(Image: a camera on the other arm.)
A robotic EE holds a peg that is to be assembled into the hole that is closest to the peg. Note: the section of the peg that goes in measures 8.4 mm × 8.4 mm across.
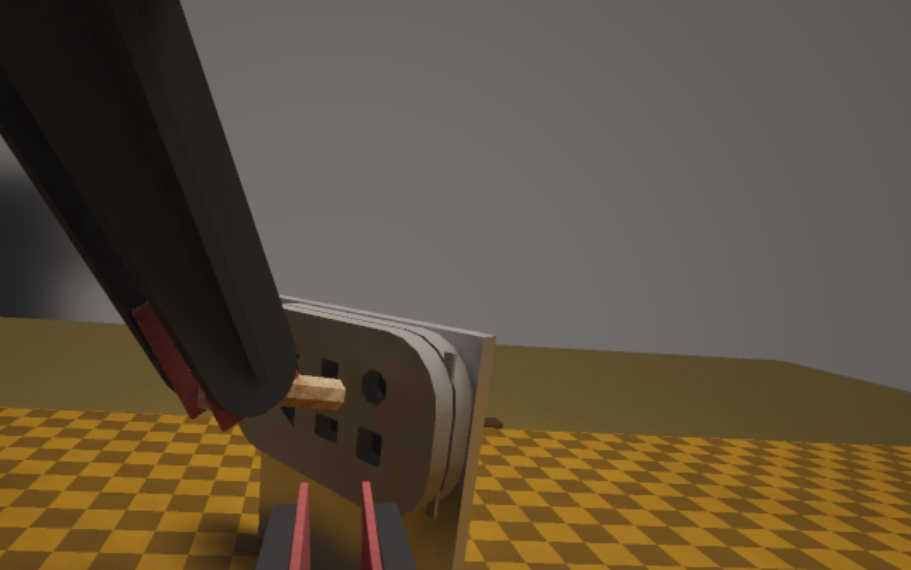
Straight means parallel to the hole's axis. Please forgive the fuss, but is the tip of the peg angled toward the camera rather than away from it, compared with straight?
No
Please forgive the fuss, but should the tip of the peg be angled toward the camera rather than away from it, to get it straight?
Yes
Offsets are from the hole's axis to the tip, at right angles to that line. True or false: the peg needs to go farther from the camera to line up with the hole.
False
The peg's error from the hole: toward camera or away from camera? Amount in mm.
Away from camera, 5.7 mm.
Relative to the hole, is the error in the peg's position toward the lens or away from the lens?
Away from the lens
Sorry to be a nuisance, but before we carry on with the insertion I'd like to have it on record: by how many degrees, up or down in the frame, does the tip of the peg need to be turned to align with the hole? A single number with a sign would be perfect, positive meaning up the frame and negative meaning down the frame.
+11°
